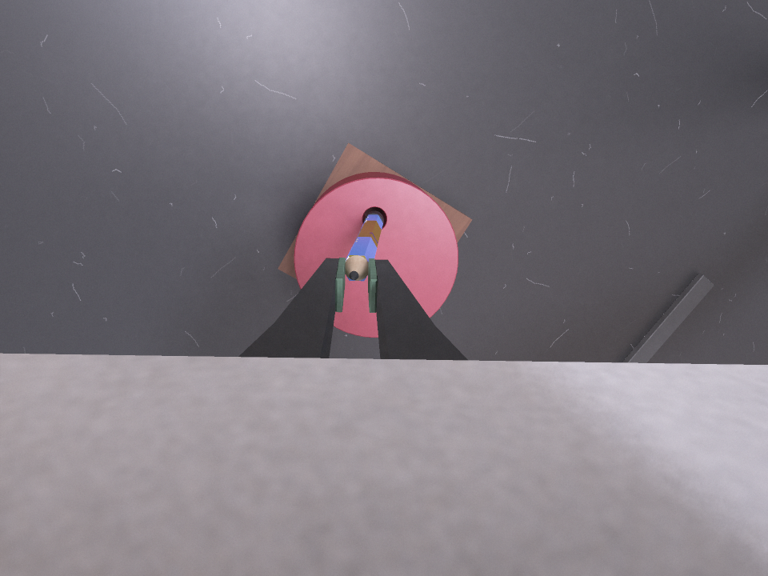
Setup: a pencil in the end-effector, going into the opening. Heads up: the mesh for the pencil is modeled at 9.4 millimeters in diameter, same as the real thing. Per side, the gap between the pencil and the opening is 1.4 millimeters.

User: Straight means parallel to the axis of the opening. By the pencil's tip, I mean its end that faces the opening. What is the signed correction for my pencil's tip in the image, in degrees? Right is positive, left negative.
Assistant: -5°
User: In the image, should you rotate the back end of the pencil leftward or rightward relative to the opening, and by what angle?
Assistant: Rightward, 5°
